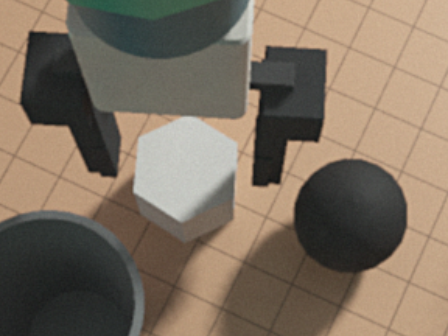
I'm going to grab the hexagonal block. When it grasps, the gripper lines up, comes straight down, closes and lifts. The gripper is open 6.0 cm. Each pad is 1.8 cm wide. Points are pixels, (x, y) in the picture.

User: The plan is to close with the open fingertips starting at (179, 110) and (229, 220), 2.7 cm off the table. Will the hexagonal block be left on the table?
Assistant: No
